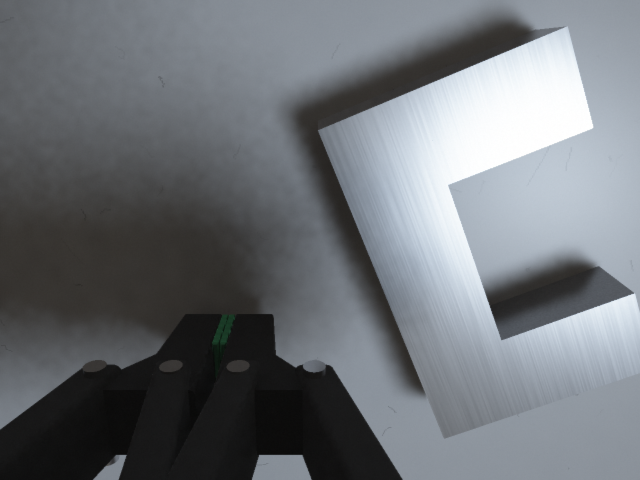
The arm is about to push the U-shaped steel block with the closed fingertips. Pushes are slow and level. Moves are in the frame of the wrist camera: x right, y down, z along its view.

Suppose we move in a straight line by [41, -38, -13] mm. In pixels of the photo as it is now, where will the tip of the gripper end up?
[399, 185]

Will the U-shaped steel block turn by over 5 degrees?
Yes.
